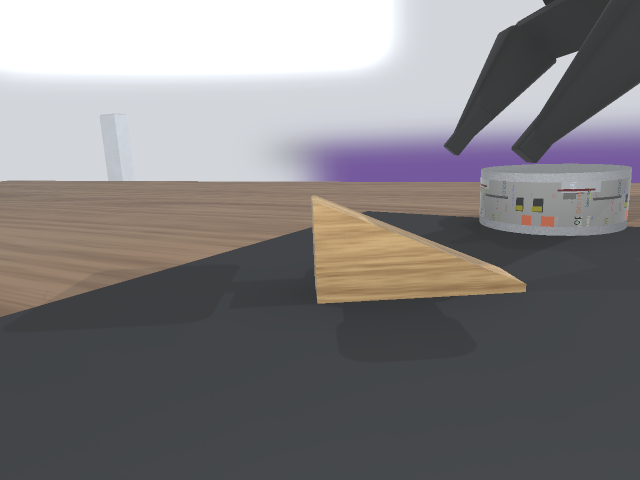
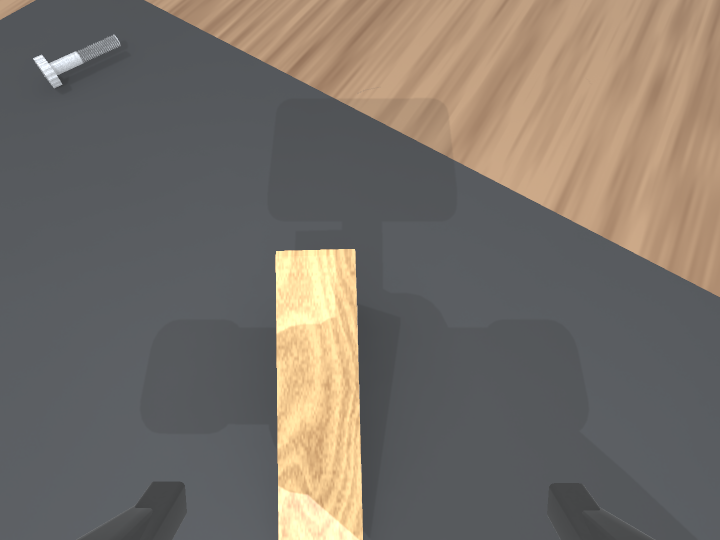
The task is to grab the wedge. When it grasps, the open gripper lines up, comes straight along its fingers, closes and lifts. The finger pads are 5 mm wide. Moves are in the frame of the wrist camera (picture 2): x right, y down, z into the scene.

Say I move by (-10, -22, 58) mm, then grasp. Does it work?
Yes.

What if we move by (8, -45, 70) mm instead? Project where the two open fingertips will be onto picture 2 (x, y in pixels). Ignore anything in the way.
(283, 271) and (492, 271)

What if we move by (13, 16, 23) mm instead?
(273, 520) and (565, 521)
